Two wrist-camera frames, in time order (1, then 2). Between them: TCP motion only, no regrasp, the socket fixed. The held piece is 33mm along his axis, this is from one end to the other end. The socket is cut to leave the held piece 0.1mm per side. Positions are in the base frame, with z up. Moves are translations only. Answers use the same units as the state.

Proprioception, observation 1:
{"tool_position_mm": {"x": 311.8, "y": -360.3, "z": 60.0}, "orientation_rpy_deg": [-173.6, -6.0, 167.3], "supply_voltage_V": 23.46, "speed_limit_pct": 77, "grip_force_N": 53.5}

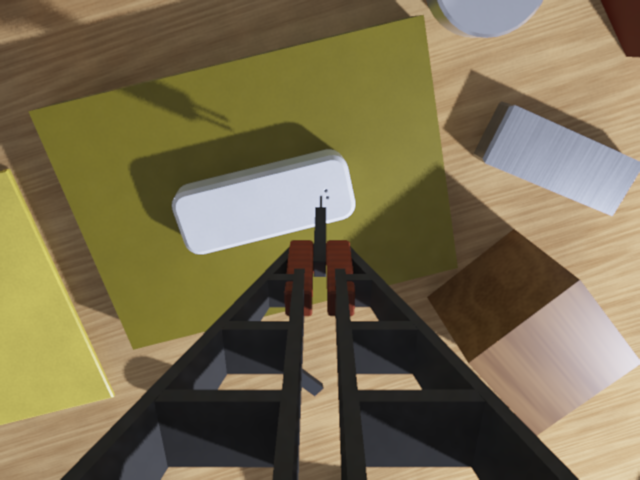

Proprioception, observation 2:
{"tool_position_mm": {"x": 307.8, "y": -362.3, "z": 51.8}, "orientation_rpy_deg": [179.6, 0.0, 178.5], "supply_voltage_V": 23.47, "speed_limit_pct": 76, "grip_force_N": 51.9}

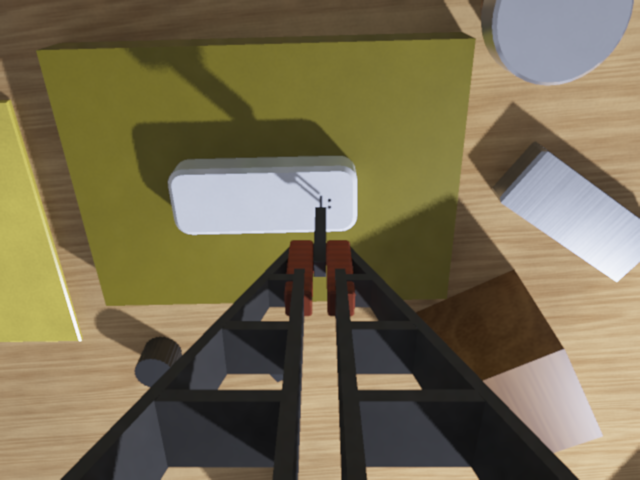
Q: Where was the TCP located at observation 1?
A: {"x": 311.8, "y": -360.3, "z": 60.0}
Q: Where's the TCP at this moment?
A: {"x": 307.8, "y": -362.3, "z": 51.8}
